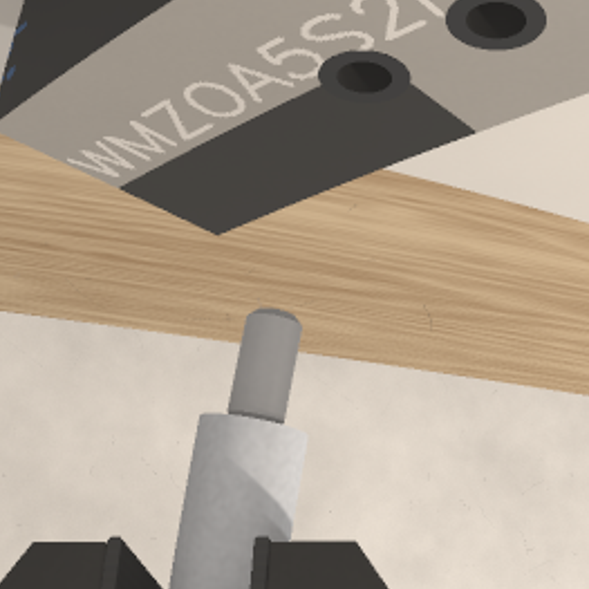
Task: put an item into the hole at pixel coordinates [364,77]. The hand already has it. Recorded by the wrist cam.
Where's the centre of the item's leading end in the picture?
[276, 313]
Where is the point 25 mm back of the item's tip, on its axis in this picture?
[227, 574]
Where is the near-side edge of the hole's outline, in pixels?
[366, 61]
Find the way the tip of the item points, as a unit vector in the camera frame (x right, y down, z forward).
[0.15, -0.98, 0.15]
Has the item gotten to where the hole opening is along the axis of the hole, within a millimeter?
no
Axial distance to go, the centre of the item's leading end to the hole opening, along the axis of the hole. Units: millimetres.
29.4 mm
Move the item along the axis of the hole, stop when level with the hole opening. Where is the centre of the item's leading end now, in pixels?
[302, 63]
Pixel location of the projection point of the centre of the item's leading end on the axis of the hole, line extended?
[345, 325]
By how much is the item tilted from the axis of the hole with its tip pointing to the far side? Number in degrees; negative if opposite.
-8
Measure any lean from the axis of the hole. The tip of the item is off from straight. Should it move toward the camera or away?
away
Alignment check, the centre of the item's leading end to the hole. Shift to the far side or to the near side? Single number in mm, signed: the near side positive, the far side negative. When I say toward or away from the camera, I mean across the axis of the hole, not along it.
-1.7
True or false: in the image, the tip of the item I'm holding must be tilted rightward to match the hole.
False
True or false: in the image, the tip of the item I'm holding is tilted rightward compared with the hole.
True
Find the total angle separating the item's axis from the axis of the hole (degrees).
11 degrees
